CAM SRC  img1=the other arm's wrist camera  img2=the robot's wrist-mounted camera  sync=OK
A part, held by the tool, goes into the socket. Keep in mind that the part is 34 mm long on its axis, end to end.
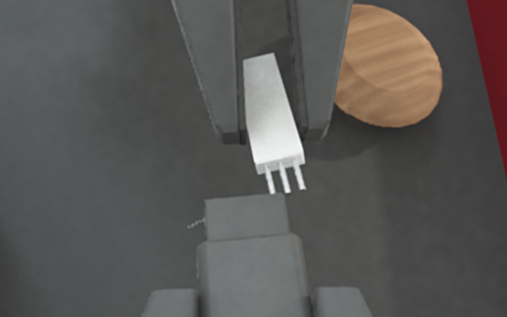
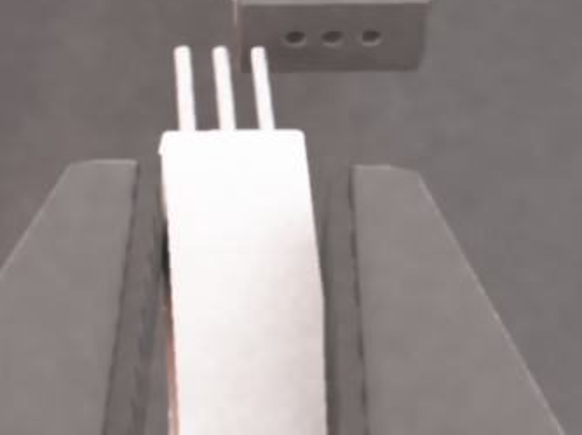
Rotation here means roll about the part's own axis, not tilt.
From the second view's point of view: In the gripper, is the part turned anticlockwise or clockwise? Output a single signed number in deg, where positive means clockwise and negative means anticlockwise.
9

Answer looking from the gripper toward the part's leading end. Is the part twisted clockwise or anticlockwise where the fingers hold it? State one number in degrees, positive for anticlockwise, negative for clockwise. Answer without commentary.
-9
